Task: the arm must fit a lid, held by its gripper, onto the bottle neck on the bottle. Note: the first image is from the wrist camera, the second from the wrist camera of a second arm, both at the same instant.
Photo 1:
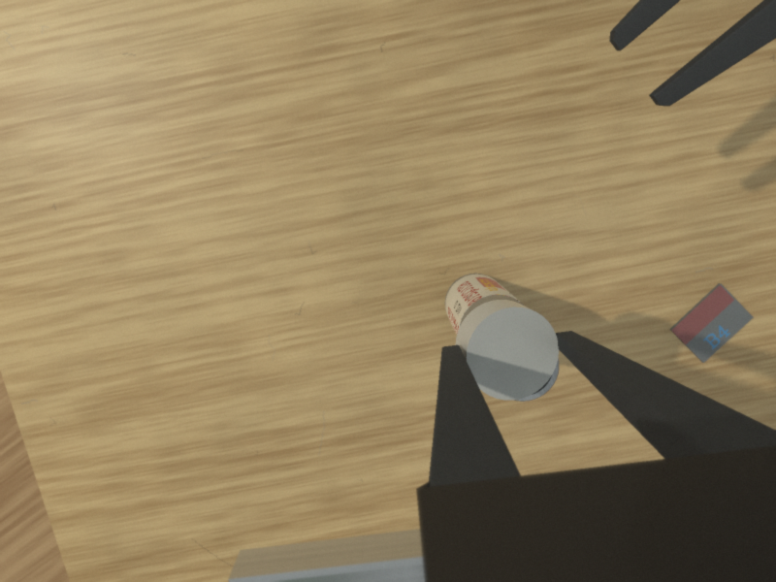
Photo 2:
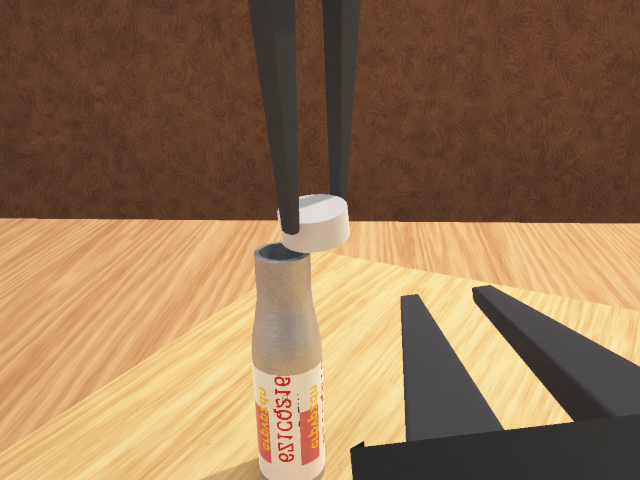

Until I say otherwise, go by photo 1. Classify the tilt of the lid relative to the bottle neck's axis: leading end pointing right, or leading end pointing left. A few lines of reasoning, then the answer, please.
Leading end at (498, 343)
10 mm back along its center line: (510, 352)
If it were straight, that would be at (505, 352)
The difference has a component of 4.9 px right
At about 3.55 px/mm, that's 4.9 / 3.55 = 1.4 mm
Its tail end leans asin(1.4 / 10) = 8° that way, so its leading end points left
Final answer: Left
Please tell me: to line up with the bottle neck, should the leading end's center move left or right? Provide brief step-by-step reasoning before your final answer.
Leading end at (498, 343), bottle neck at (524, 368)
Gap along the axis ≈ 5.3 mm
Pushed straight on, it lands at (495, 338)
Its miss has a component of 29.9 px left
Scale that way ≈ 3.23 px/mm
Offset = 29.9 / 3.23 = 9.3 mm
Final answer: Right
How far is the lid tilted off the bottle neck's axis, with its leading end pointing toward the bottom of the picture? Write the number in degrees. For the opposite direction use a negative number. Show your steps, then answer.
Leading end at (498, 343)
10 mm back along its center line: (510, 352)
If it were straight, that would be at (505, 352)
The difference has a component of 0.4 px toward the top of the picture
At about 3.43 px/mm, that's 0.4 / 3.43 = 0.1 mm
Its tail end leans asin(0.1 / 10) = 1° that way, so its leading end points toward the bottom of the picture
Final answer: +1
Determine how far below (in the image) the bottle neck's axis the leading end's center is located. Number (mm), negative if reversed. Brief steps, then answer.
Leading end at (498, 343), bottle neck at (524, 368)
Gap along the axis ≈ 5.3 mm
Pushed straight on, it lands at (495, 338)
Its miss has a component of 29.5 px toward the top of the picture
Scale that way ≈ 3.13 px/mm
Offset = 29.5 / 3.13 = 9.4 mm
Final answer: -9.4
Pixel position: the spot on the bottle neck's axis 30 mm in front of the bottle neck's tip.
(550, 403)
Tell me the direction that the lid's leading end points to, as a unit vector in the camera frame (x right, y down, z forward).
[-0.14, -0.16, 0.98]
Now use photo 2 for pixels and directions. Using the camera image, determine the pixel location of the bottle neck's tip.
(282, 251)
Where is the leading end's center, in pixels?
(315, 236)
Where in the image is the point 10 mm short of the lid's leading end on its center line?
(312, 213)
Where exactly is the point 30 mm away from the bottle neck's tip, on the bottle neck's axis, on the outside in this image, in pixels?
(278, 176)
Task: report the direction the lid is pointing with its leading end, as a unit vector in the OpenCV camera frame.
[0.11, 0.89, 0.45]
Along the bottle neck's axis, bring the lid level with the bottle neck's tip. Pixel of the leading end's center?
(315, 249)
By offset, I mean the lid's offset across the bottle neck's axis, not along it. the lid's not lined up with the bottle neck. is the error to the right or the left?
to the right
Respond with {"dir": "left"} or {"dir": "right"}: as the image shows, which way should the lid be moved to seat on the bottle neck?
{"dir": "left"}
